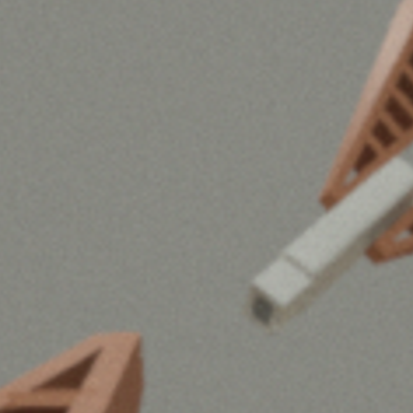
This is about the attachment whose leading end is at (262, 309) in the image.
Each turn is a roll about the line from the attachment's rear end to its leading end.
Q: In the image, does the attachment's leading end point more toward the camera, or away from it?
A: toward
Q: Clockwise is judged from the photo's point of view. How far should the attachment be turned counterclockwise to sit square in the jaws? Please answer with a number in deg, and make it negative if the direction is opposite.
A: -18
